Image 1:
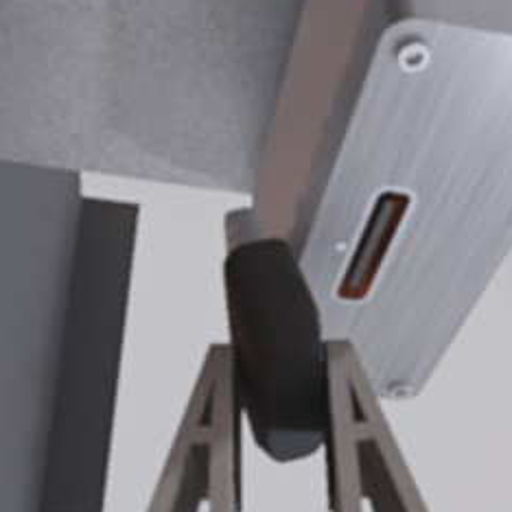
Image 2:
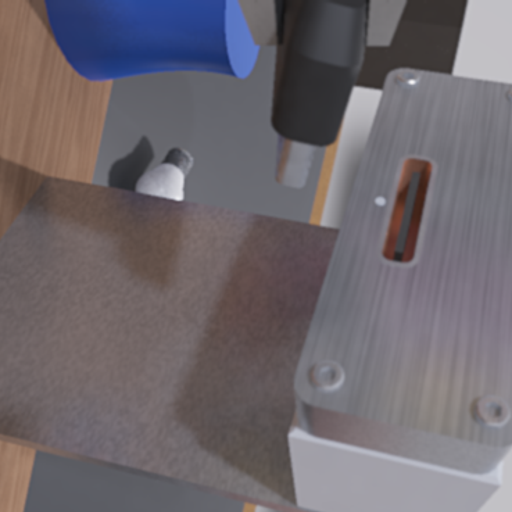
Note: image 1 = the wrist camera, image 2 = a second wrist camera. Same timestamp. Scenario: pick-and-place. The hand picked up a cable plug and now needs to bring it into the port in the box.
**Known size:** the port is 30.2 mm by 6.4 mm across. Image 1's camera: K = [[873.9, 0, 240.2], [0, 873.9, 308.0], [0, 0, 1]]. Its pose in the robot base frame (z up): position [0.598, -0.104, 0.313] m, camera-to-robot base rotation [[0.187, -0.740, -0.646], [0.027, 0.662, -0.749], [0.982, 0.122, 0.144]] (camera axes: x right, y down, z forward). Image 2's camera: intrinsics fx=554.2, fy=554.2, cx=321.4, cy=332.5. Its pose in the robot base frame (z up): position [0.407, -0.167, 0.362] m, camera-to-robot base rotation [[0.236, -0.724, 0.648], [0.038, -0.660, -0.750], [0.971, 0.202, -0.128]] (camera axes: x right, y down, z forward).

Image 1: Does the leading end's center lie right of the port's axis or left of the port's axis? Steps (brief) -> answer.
Leading end at [243, 270], port at [371, 249]
Gap along the axis ≈ 11.2 mm
Pushed straight in, it lands at [243, 225]
Its miss has a component of 126.3 px left
Scale that way ≈ 5.38 px/mm
Offset = 126.3 / 5.38 = 23.5 mm
Answer: Left

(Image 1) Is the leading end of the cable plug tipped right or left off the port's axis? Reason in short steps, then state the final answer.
Leading end at [243, 270]
30 mm back along its center line: [292, 403]
If it were straight, that would be at [243, 415]
The difference has a component of 50.1 px right
At about 6.52 px/mm, that's 50.1 / 6.52 = 7.7 mm
Its tail end leans asin(7.7 / 30) = 15° that way, so its leading end points left
Answer: Left

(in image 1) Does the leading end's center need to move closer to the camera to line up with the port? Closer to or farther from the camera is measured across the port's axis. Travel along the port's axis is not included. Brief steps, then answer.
Image 1: leading end at [243, 270], port at [371, 249]
Image 2: leading end at [291, 137], port at [408, 207]
Let g be the gap along the axis, d the offset away from image 1's camera, and s the offset to the right in image 1
s ≈ -23.5 mm
In image 1 it looks 0.7 mm out along the axis: 0.73 g + 0.68 d + 0.06 s = 0.7
In image 2 it looks 9.7 mm out along the axis: 0.72 g - 0.67 d + 0.18 s = 9.7
Solving: g = 11.1 mm, d = -8.8 mm
Answer: No

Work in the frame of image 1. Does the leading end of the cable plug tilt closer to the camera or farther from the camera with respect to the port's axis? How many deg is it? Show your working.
If it were straight, the cable plug would be seen about 48° from end-on
It's seen about 46° from end-on
Its tail end leans 48 - 46 = 2° closer to the camera, so its leading end points farther from the camera
Answer: Farther, 2 degrees

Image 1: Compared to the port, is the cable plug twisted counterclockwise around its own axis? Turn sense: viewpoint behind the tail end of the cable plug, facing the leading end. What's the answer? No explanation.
Yes

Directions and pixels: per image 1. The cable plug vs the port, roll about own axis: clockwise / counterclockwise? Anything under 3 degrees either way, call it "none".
Counterclockwise
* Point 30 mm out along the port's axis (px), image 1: [388, 379]
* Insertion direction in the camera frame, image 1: [0.00, -0.77, 0.64]
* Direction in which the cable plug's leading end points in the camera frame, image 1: [-0.25, -0.70, 0.67]
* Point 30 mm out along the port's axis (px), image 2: [433, 71]
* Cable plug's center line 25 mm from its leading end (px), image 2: [324, 8]
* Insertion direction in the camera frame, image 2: [0.00, 0.54, 0.84]
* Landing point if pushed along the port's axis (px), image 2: [294, 181]

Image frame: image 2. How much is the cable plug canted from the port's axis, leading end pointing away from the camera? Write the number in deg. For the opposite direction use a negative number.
-4

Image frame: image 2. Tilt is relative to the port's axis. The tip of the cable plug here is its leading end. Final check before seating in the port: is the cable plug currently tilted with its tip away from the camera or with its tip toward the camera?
It is tilted with its tip 4° toward the camera.
